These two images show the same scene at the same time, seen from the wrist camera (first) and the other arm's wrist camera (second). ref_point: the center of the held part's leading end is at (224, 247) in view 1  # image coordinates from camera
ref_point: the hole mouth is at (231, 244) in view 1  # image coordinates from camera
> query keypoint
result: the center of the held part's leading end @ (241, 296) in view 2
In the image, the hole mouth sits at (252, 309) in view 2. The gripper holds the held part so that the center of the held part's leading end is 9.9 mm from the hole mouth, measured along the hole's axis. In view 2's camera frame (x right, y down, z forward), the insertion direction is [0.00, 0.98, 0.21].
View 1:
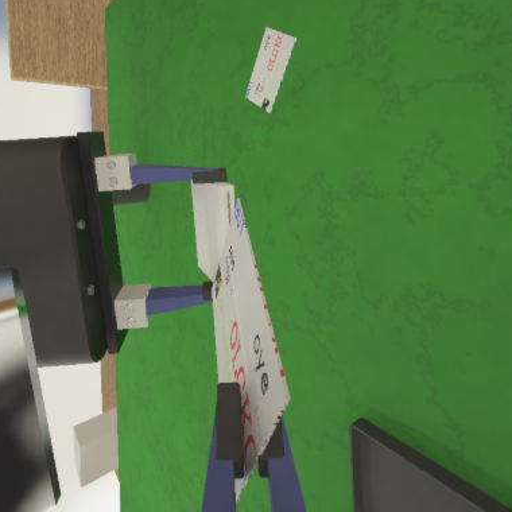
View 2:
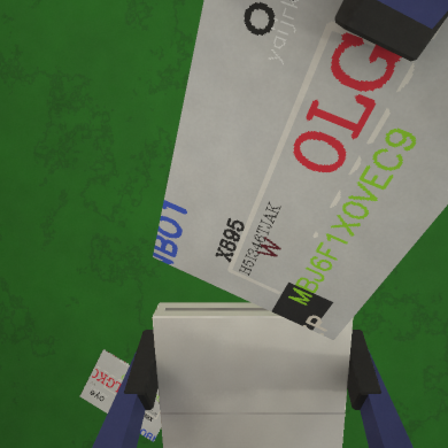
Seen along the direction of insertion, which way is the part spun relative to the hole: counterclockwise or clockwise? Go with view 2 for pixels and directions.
It's spun clockwise.
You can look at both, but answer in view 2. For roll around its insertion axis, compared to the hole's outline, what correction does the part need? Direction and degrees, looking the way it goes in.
Counterclockwise 12°
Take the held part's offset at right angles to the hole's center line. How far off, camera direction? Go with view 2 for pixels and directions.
7.8 mm too close to the camera.
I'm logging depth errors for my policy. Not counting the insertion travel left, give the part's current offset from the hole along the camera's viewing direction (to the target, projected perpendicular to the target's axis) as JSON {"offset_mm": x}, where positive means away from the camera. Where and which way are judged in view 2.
{"offset_mm": -7.8}
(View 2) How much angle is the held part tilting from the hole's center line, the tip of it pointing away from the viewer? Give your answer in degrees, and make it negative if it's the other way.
+19
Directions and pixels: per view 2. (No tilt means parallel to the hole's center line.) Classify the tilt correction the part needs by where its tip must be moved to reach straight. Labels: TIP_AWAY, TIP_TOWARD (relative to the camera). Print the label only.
TIP_TOWARD
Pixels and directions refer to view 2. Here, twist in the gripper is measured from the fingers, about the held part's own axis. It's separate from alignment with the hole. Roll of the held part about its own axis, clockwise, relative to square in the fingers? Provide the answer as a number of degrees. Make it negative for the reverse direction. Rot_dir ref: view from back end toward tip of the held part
+16
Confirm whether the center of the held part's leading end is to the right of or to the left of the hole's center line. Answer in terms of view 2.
Left
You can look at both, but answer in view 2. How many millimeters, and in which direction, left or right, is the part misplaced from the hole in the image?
3.4 mm, left
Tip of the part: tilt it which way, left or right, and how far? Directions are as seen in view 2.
17° to the right
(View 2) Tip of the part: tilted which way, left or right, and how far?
17° to the left
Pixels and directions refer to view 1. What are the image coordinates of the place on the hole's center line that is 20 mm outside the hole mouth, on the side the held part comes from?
(249, 256)
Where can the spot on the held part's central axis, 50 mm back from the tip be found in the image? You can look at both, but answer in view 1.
(237, 338)
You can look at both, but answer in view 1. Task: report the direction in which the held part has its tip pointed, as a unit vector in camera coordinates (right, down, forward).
[-0.10, -0.46, 0.88]
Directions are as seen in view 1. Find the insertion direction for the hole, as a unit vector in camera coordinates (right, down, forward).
[-0.40, -0.14, 0.91]
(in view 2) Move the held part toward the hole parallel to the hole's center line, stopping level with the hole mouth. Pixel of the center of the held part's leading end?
(241, 328)
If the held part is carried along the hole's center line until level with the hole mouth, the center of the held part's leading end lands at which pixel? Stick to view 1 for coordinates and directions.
(216, 241)
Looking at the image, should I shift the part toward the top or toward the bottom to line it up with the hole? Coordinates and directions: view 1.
Shift it toward the bottom of the image.
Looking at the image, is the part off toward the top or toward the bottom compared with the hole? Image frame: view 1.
It's off toward the top of the image.
